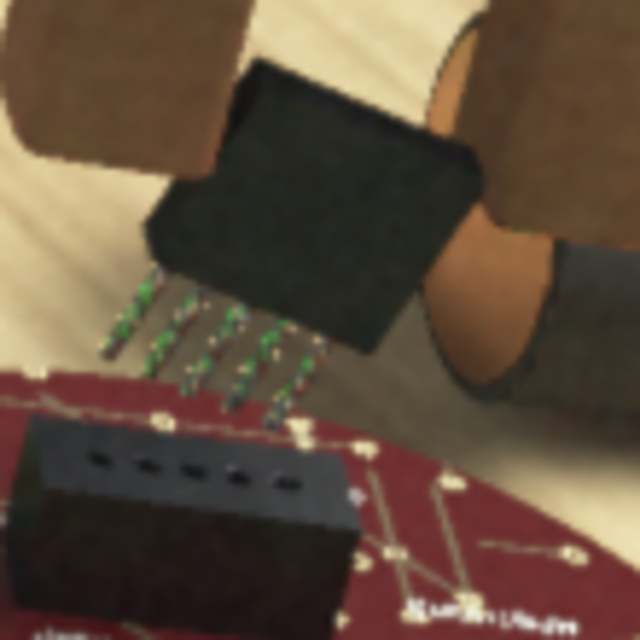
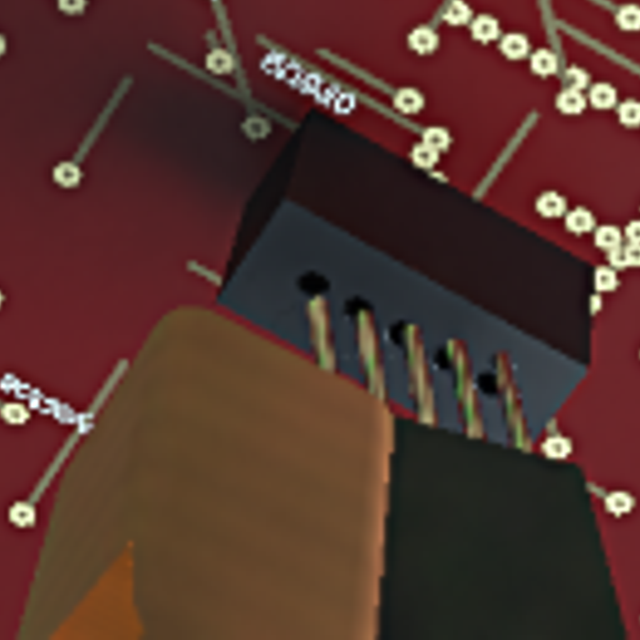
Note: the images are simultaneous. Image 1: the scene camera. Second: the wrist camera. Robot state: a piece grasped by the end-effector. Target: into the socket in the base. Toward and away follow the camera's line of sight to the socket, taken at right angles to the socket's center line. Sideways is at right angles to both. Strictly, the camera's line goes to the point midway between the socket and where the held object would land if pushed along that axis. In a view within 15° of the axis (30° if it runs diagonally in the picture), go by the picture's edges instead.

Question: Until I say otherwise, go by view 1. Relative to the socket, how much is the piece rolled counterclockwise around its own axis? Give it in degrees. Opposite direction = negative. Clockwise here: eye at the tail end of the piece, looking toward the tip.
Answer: 1
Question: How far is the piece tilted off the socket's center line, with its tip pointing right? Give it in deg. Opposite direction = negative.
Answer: -17
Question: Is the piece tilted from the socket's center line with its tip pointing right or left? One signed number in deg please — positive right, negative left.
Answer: -17
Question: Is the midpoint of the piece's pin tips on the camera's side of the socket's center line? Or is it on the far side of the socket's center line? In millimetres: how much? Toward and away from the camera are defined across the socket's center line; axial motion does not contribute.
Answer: 2.5 mm to the far side
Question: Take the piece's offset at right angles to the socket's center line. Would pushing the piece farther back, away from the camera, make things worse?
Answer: Yes
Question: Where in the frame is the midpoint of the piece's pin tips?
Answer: (187, 391)
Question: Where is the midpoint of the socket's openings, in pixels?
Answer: (194, 470)
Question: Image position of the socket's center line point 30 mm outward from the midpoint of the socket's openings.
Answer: (313, 2)
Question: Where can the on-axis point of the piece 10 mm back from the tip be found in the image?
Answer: (280, 253)
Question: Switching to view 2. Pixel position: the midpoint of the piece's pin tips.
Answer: (410, 333)
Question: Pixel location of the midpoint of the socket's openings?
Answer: (401, 335)
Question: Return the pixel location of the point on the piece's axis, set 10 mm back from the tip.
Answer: (445, 506)
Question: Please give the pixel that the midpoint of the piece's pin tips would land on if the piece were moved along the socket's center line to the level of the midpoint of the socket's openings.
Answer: (418, 290)
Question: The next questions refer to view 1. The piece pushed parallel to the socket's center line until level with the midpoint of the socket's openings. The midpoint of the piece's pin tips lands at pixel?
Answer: (175, 440)
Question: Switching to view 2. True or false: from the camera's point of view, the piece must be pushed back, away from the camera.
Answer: True
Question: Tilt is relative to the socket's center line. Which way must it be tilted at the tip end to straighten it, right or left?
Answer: right
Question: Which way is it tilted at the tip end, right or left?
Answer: left
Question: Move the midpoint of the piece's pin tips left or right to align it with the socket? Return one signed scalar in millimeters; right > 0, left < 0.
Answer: -0.4
